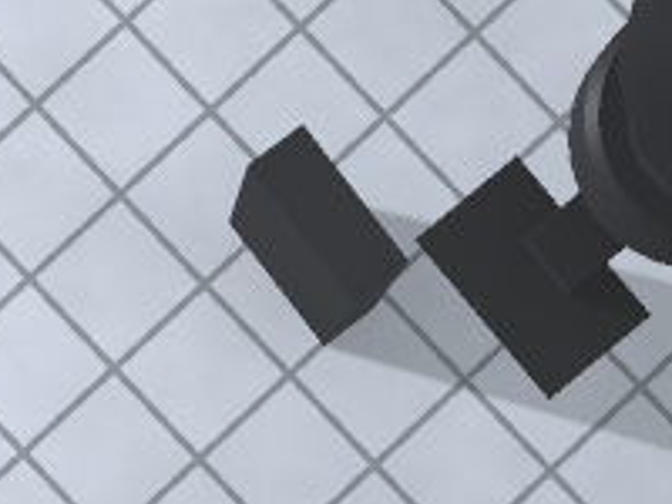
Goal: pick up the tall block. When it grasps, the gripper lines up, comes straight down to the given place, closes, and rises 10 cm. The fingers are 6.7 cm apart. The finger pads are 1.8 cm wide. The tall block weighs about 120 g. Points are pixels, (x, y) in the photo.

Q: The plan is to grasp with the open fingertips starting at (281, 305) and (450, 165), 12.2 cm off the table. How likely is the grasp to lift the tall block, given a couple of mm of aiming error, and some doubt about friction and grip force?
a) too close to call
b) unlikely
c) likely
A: b
